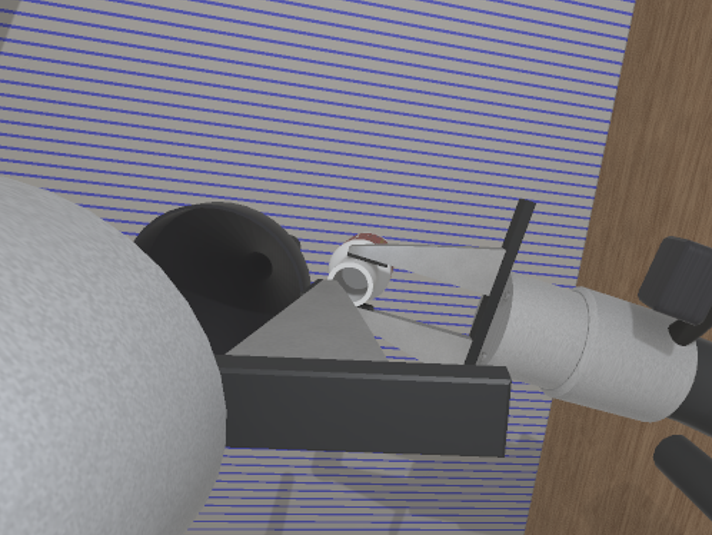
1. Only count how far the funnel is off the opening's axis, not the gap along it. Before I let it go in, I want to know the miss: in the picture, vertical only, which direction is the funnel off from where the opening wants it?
Up
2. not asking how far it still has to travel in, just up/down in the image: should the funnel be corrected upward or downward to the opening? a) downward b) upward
a
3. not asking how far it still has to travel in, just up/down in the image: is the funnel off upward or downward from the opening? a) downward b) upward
b
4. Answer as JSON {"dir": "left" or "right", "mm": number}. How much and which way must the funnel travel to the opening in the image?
{"dir": "right", "mm": 20}
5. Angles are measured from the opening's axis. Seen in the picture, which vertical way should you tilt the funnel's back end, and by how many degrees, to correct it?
Up, 1.8°
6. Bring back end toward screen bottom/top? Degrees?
Toward screen top, 1.8°
